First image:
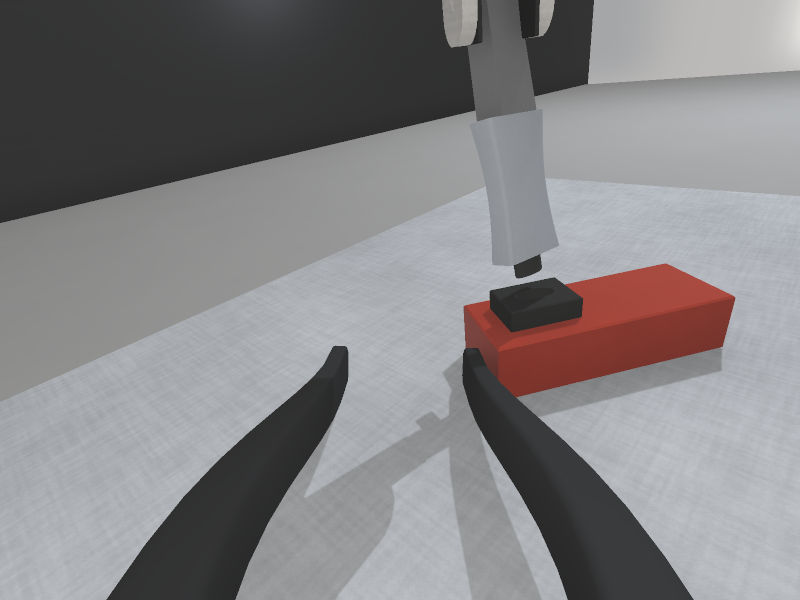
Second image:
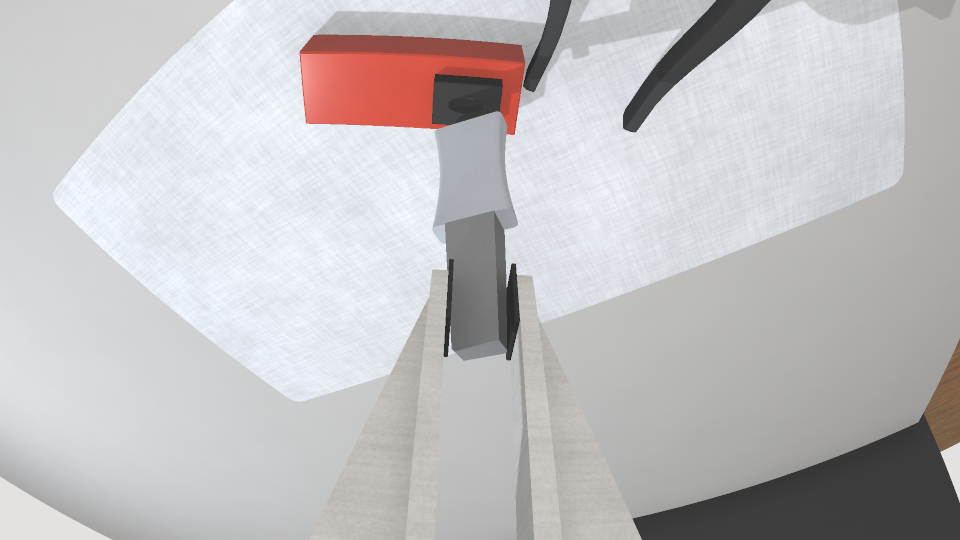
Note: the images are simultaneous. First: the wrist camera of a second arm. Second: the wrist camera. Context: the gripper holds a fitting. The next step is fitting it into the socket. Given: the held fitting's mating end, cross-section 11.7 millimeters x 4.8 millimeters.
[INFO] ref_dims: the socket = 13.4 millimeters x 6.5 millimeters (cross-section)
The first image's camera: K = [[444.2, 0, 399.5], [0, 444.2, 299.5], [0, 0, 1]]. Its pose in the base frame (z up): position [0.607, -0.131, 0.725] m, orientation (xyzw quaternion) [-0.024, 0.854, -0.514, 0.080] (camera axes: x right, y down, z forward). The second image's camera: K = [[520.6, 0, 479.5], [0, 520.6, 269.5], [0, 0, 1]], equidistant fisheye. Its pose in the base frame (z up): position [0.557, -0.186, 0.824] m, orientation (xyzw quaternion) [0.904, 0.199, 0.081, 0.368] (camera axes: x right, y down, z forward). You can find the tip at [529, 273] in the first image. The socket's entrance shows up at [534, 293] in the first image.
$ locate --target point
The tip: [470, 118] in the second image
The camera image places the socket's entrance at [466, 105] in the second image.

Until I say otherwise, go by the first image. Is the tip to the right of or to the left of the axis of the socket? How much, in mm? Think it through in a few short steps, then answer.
Tip at [529, 273], socket at [534, 293]
Gap along the axis ≈ 7.1 mm
Pushed straight in, it lands at [528, 292]
Its miss has a component of 6.0 px left
Scale that way ≈ 3.21 px/mm
Offset = 6.0 / 3.21 = 1.9 mm
Answer: left, 1.9 mm

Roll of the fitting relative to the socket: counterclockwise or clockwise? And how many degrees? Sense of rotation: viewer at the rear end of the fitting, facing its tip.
counterclockwise, 25°

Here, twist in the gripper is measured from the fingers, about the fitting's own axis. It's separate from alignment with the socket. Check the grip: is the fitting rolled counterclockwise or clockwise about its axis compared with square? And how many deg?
counterclockwise, 25°

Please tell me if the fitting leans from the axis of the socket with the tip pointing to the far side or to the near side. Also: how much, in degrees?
near side, 9°

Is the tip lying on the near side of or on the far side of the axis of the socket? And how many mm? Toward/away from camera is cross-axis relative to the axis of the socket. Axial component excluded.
far side, 0.3 mm

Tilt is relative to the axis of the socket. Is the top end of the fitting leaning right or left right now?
Left

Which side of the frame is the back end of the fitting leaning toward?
Left

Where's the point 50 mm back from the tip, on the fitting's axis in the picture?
[505, 107]

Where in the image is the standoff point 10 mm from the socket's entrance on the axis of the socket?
[535, 265]

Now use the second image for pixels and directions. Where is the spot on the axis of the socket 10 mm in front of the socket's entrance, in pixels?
[465, 118]

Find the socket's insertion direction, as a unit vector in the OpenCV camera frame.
[0.00, -0.70, 0.72]

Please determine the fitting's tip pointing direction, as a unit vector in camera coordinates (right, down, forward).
[-0.04, -0.84, 0.54]

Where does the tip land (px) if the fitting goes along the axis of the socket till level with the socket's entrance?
[470, 108]
